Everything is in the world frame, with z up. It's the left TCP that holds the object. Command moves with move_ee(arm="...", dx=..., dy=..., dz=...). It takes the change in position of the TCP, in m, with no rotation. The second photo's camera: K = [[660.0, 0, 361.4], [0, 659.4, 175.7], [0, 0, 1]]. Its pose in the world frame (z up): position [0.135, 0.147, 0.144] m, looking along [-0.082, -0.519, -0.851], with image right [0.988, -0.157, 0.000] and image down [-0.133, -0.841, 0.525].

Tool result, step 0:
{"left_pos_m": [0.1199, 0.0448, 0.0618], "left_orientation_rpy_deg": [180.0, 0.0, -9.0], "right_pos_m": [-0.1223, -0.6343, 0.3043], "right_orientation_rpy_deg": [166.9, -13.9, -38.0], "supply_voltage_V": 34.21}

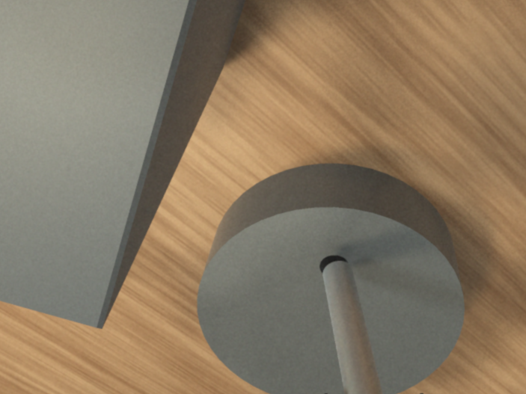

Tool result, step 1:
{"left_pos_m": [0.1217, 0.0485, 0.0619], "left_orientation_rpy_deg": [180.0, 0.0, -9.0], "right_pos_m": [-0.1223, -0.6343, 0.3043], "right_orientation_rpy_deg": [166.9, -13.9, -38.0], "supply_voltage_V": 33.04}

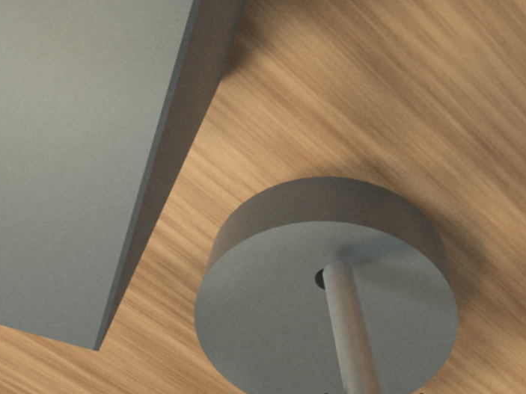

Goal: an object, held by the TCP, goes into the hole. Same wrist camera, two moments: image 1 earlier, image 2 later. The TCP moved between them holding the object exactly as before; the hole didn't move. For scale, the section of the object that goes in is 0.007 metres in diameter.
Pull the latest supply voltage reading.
33.04 V

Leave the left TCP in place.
move_ee(arm="left", dx=0.0000, dy=0.0000, dz=0.0000)
